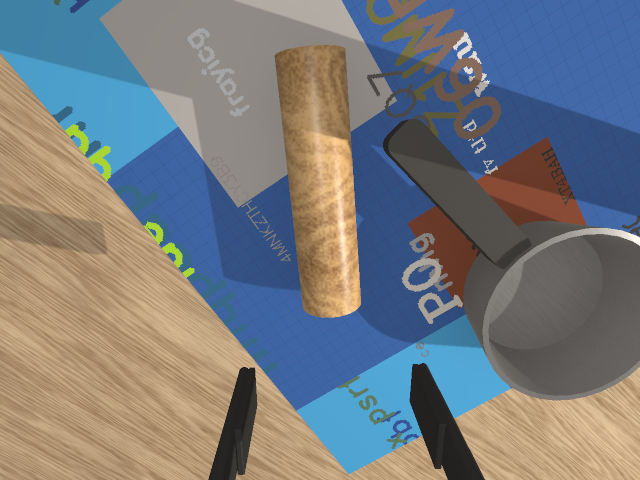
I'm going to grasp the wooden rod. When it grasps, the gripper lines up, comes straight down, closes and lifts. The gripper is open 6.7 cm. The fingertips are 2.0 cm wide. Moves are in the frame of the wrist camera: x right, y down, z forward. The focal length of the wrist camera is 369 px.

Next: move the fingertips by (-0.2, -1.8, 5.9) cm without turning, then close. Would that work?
No.
